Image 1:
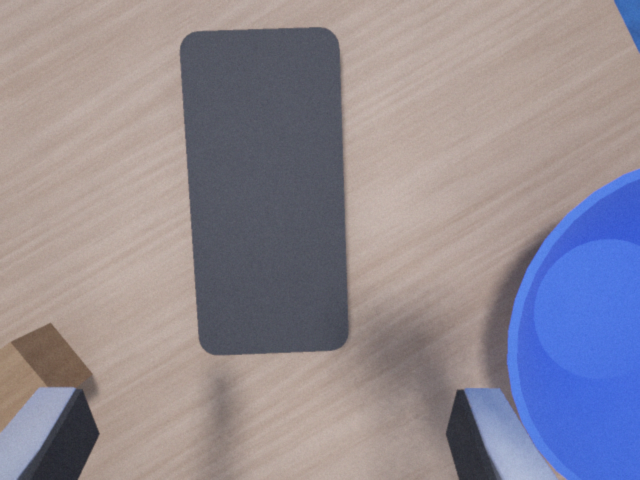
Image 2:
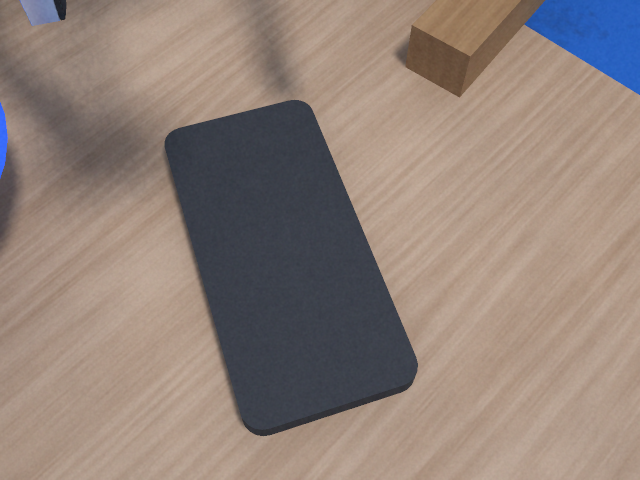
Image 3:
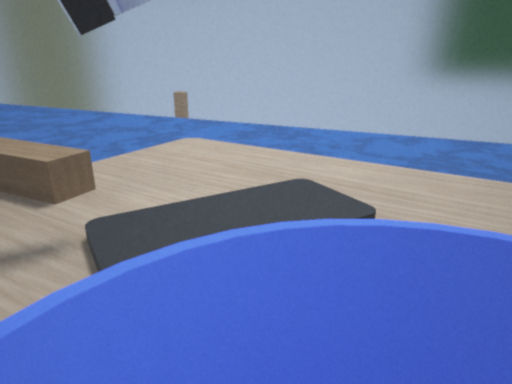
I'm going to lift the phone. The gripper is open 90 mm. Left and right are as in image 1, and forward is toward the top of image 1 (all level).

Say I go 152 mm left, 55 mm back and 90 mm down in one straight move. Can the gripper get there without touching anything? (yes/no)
no
